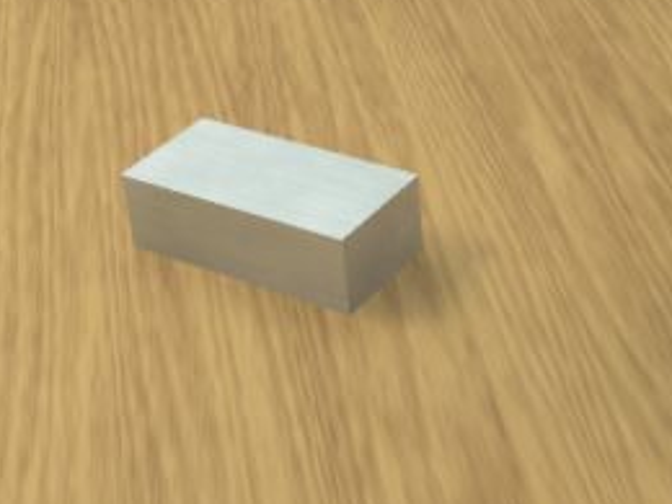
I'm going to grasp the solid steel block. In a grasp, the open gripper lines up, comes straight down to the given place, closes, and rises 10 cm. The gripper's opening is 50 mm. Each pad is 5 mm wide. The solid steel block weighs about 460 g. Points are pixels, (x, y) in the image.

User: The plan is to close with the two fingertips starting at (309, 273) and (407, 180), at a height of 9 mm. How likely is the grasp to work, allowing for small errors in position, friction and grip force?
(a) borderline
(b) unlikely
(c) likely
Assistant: a
